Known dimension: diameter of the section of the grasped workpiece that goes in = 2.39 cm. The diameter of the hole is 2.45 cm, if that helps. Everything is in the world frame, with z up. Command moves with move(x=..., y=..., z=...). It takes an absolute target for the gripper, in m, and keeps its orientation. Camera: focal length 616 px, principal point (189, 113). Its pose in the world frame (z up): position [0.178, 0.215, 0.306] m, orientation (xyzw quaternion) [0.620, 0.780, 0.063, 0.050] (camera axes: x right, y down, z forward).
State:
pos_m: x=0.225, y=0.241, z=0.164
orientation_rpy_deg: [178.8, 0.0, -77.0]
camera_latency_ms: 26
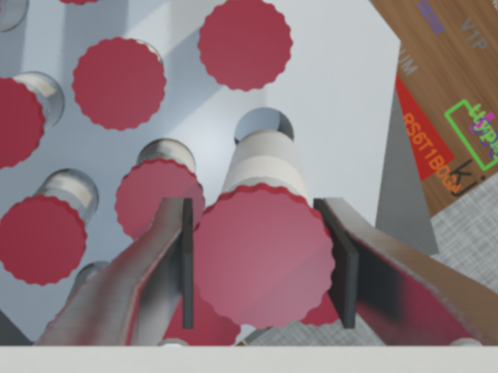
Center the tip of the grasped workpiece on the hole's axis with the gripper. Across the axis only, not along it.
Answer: move(x=0.222, y=0.244, z=0.164)
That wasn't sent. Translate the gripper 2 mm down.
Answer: move(x=0.225, y=0.241, z=0.162)
